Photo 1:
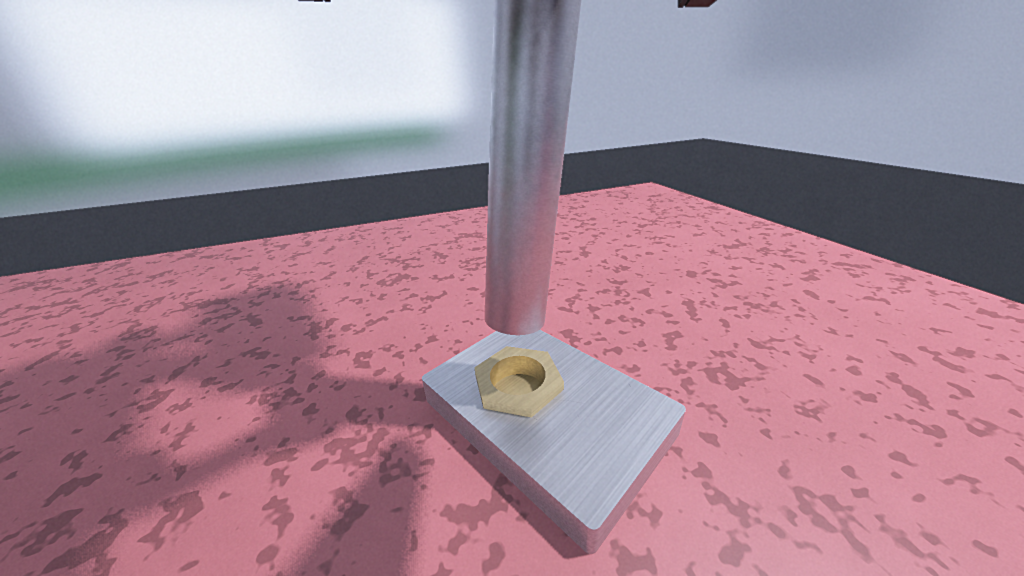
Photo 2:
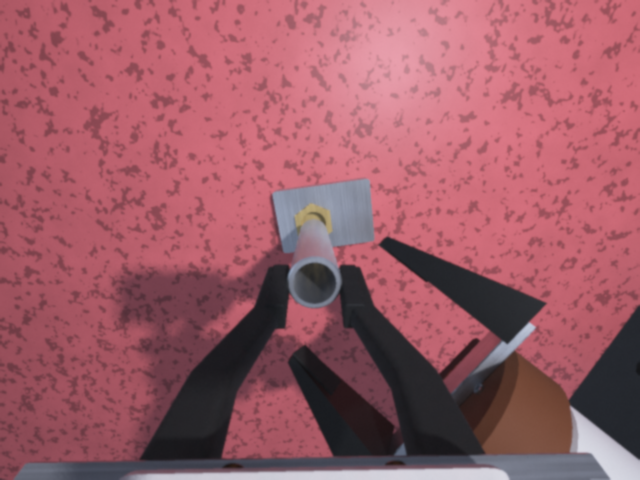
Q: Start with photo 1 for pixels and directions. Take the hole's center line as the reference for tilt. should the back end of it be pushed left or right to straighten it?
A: left

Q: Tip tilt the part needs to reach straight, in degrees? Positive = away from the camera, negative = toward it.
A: +4°
